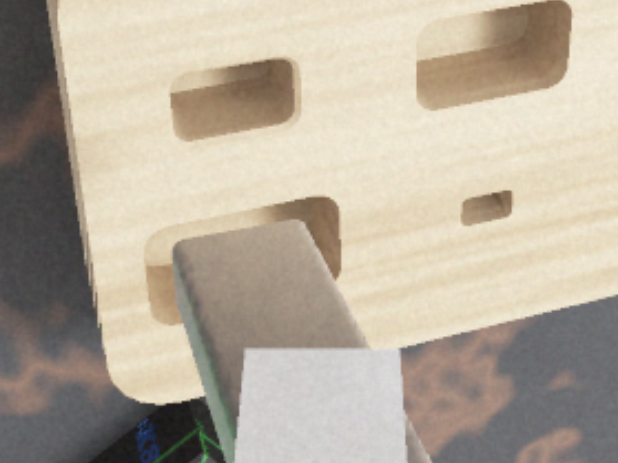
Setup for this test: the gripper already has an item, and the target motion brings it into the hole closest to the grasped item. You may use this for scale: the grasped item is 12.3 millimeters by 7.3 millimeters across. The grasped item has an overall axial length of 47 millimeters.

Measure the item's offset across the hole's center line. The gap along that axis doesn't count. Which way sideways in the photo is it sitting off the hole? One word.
left

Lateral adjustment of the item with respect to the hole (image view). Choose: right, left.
Right

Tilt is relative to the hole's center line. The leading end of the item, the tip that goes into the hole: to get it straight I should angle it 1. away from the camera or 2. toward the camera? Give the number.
2
